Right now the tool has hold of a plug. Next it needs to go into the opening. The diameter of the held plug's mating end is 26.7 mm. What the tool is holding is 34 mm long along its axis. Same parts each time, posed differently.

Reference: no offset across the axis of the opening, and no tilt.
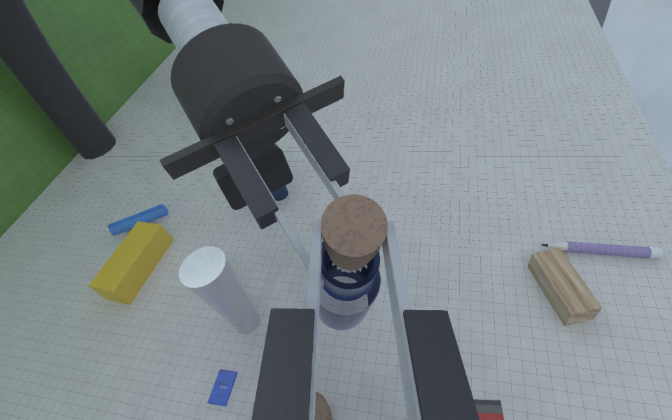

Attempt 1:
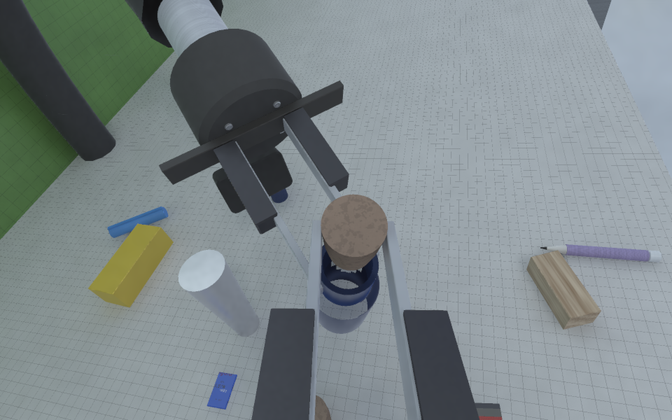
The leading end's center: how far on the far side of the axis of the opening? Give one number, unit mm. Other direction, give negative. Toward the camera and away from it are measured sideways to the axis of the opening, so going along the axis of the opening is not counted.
2.7

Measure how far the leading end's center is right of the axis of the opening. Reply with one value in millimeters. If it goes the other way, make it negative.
0.2

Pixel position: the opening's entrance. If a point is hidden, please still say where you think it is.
(347, 263)

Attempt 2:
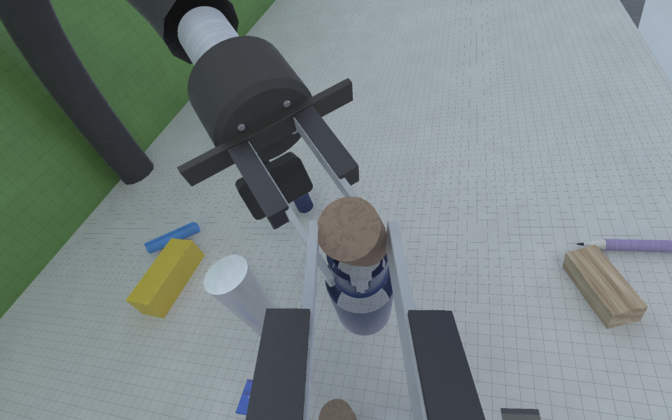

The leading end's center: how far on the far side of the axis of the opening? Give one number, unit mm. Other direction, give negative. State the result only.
-1.9

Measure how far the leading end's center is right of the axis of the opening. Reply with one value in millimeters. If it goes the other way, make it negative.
4.8

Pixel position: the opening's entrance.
(357, 251)

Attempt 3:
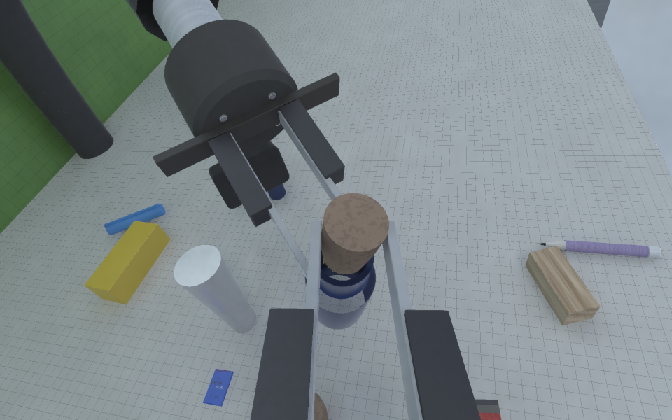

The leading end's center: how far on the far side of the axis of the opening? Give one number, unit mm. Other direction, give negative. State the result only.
-3.3

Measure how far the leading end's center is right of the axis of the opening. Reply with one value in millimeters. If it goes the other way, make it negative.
0.7

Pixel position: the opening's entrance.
(342, 255)

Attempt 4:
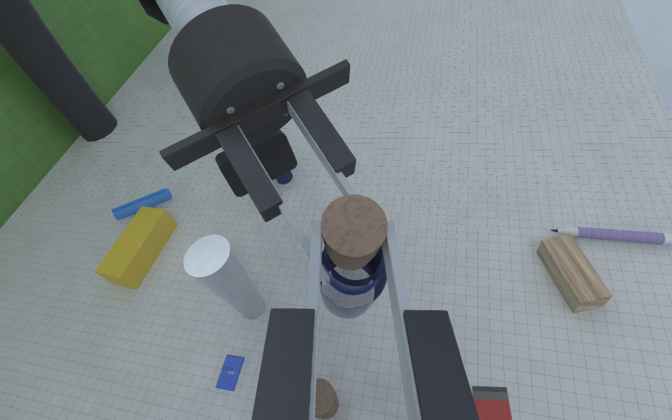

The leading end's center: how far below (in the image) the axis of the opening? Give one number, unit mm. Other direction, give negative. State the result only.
-0.2

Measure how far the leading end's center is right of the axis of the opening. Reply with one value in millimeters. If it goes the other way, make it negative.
-3.1

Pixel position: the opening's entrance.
(355, 253)

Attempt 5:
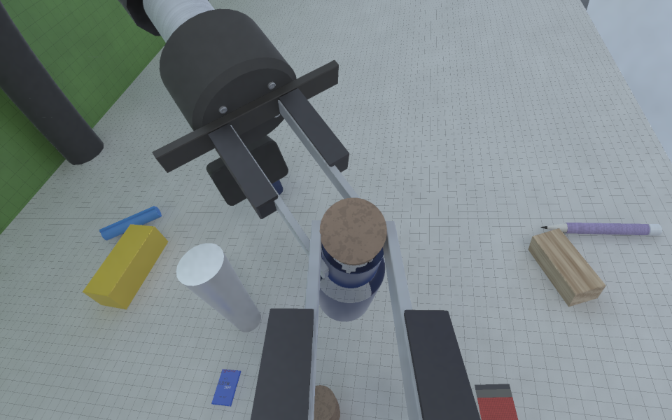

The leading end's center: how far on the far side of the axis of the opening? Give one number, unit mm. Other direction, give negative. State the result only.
-2.2

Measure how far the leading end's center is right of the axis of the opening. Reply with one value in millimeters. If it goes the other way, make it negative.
0.6

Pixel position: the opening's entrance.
(353, 242)

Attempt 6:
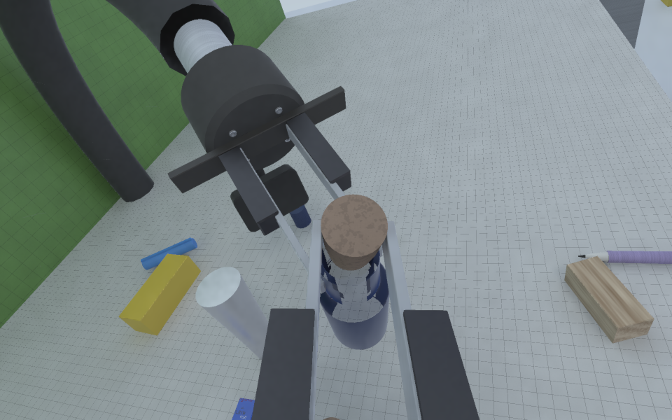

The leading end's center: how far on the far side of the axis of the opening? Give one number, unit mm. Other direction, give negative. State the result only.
-0.7

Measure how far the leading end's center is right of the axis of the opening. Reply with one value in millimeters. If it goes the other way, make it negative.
2.1

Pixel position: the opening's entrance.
(347, 254)

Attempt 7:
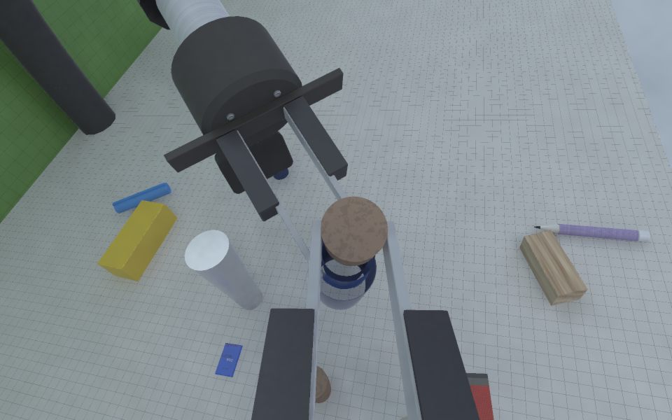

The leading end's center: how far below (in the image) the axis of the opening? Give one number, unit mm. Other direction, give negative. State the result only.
1.9

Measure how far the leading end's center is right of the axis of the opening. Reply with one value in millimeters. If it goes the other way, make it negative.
1.2

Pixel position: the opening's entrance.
(345, 252)
